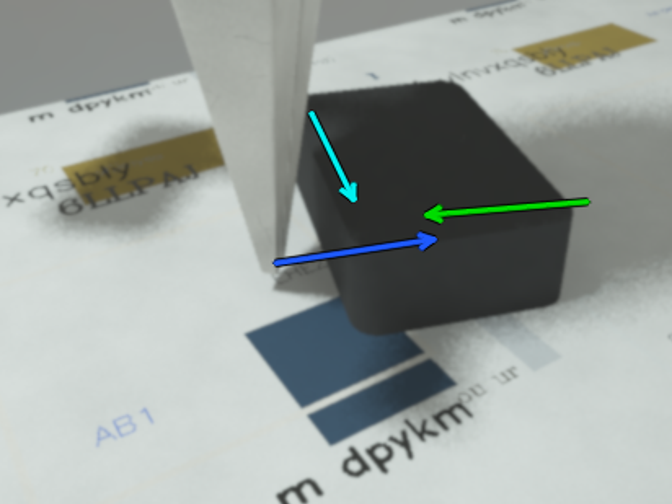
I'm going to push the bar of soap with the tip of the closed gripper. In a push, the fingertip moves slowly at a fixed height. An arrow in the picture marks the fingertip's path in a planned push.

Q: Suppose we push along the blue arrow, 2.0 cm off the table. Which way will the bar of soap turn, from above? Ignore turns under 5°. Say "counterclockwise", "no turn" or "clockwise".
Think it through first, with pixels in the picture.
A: The push goes from (276, 262) to (433, 239).
In the picture, it goes mostly right.
The center of mass is at (413, 189). Projected to the push's height, it's at (414, 170).
The push's line passes below the center of mass.
Pushing right, below the center of mass, turns it counterclockwise.
Answer: counterclockwise
